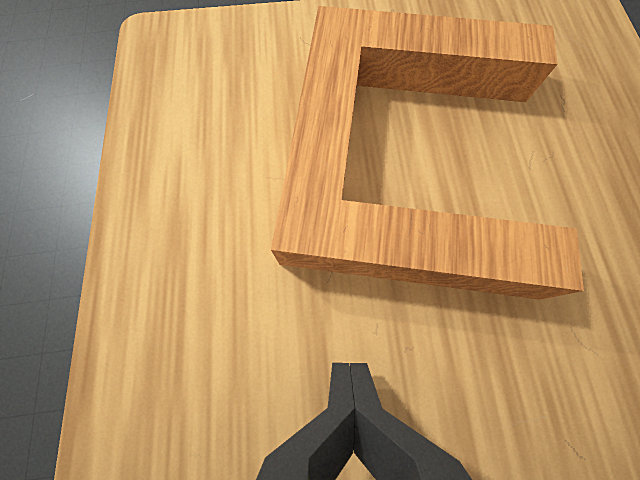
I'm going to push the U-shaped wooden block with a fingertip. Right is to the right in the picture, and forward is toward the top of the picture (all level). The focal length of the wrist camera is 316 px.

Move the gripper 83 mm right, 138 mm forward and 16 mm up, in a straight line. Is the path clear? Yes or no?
No

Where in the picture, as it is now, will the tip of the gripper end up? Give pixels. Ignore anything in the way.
(511, 84)

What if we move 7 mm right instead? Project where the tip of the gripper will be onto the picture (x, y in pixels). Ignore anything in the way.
(365, 383)
